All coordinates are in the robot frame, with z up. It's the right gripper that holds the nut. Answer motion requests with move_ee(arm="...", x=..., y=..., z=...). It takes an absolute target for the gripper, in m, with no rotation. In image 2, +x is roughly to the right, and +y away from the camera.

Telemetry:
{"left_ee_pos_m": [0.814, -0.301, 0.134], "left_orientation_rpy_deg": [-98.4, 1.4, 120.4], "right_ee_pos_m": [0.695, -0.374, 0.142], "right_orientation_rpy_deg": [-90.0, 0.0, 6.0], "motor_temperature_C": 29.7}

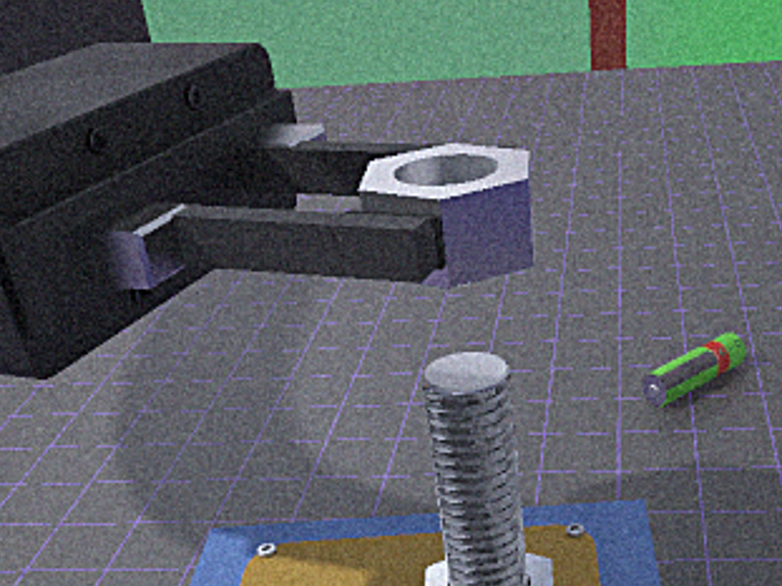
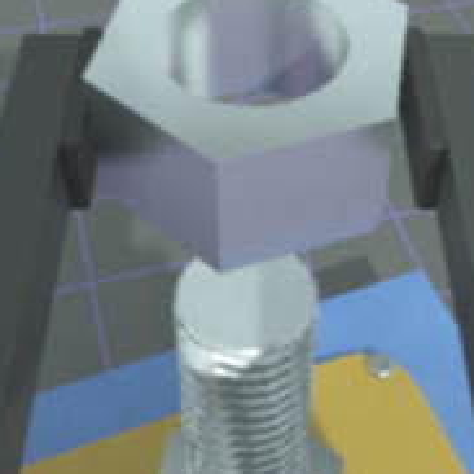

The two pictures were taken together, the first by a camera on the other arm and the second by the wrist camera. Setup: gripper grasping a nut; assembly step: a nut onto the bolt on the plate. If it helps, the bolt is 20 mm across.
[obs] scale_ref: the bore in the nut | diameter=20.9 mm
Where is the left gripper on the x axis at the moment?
0.814 m
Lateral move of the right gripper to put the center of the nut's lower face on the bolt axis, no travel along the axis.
move_ee(arm="right", x=0.694, y=-0.375, z=0.142)
